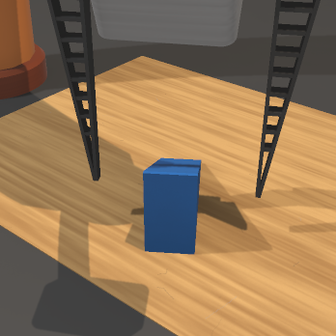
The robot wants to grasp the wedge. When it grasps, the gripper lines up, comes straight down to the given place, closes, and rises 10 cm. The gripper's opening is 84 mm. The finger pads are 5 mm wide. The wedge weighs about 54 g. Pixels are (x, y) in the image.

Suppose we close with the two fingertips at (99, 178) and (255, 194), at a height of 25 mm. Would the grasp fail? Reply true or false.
false
